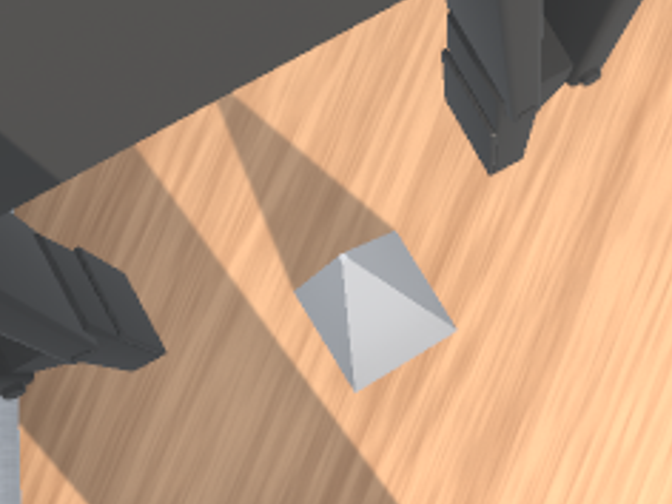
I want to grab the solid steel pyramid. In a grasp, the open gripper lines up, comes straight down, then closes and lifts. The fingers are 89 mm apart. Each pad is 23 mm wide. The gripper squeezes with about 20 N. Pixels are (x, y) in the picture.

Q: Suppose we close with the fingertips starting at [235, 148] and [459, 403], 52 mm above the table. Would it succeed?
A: Yes
